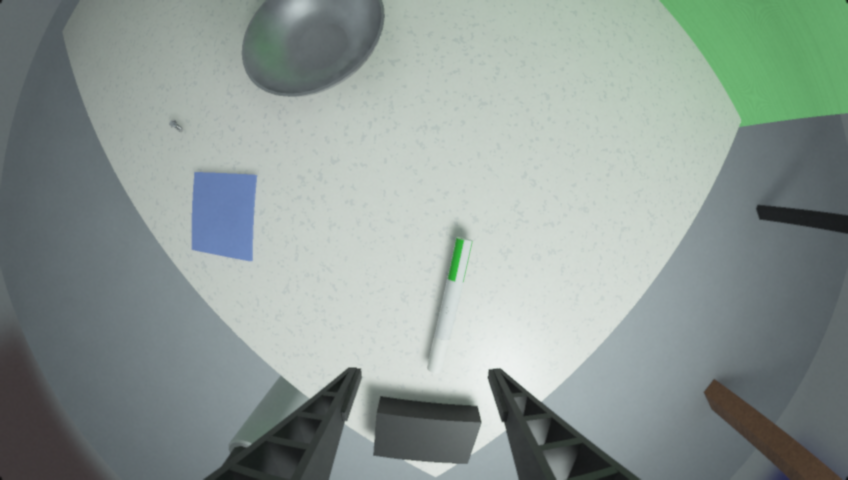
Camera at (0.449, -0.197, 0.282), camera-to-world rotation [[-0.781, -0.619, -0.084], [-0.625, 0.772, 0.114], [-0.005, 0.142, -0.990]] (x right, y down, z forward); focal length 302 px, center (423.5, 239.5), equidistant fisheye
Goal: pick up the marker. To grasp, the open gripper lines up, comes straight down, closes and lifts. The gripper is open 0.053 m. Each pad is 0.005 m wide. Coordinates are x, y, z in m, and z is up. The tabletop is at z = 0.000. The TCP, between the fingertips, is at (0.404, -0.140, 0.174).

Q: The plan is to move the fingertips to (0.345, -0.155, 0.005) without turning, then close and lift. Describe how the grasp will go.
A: A finger hits the marker on the way in.
